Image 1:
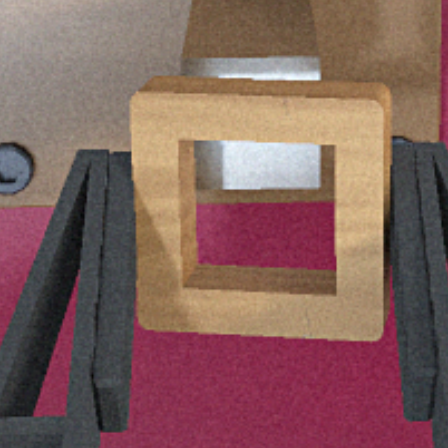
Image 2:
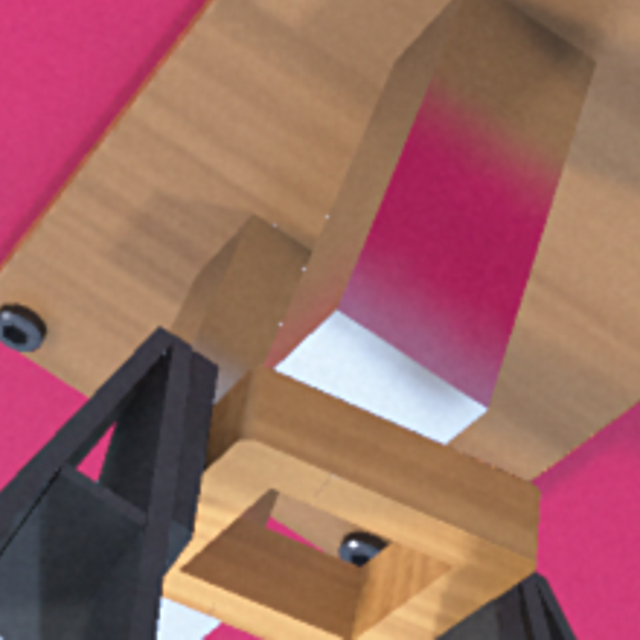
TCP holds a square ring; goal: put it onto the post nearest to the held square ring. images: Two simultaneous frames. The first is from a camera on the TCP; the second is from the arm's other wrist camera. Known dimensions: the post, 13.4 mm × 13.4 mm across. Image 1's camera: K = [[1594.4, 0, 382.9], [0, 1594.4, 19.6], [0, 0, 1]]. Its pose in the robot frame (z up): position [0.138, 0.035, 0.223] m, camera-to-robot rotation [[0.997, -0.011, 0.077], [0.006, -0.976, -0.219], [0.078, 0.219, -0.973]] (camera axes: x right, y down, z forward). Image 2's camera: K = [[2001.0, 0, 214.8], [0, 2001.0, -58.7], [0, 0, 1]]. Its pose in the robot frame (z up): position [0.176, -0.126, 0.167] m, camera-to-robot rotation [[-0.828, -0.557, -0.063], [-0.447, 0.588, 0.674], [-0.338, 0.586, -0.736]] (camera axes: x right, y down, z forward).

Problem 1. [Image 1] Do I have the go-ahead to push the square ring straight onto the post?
No. Tilt the square ring's rear end 11° right, pivoting on its leading end. Move the square ring 1.7 mm left and 3.4 mm closer to the camera. Then guide it straight on.
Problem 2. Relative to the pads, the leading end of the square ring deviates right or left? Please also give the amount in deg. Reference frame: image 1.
Right, 11°
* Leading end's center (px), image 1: (269, 195)
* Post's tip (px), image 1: (251, 123)
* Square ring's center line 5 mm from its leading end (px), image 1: (259, 214)
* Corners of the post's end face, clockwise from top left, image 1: (181, 58), (319, 56), (320, 187), (184, 190)
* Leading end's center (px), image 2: (323, 492)
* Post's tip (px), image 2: (366, 399)
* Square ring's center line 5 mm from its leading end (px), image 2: (314, 557)
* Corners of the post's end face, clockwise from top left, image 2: (252, 390), (337, 309), (487, 409), (394, 483)
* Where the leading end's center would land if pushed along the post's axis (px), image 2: (371, 367)
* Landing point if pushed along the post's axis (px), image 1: (268, 156)
